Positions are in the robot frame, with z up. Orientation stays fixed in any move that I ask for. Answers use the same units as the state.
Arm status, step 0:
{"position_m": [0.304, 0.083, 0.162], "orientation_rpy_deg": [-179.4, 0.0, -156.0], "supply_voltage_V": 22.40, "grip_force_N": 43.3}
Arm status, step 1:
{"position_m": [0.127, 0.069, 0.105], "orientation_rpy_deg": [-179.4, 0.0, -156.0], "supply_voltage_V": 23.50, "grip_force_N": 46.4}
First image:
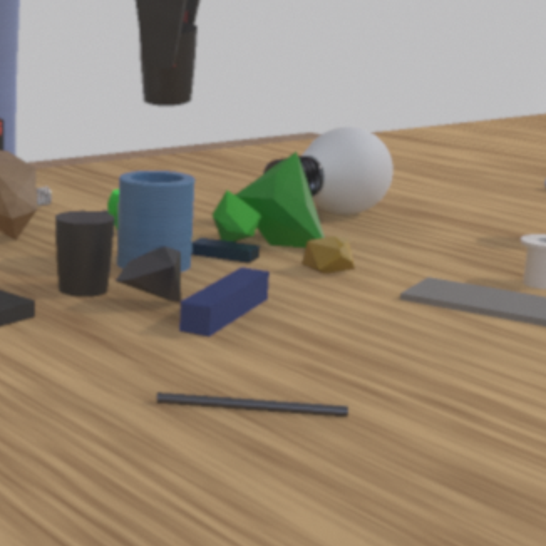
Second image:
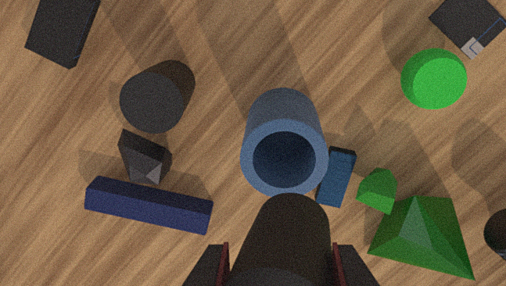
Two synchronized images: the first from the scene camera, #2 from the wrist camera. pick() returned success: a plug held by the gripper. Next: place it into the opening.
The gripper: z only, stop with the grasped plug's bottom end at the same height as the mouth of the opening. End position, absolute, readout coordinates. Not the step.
[0.127, 0.069, 0.065]
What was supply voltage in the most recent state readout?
23.50 V
